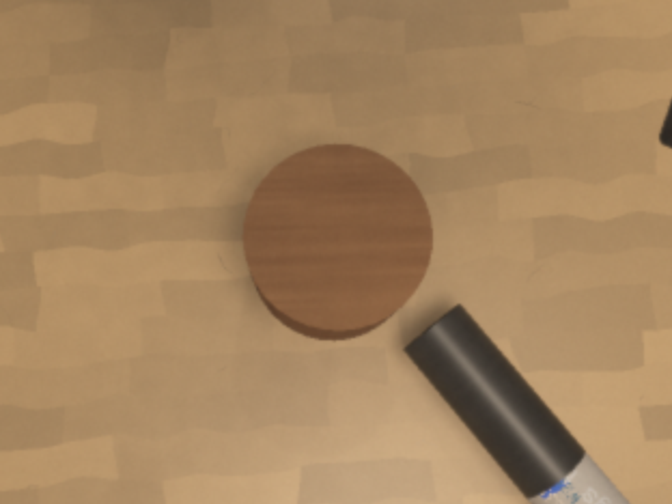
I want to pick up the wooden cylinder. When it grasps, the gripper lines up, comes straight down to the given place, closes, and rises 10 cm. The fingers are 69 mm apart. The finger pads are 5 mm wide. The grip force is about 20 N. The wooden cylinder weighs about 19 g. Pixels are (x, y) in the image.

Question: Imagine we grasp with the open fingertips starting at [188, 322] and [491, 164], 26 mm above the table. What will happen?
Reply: It's held firmly, and lifts cleanly.
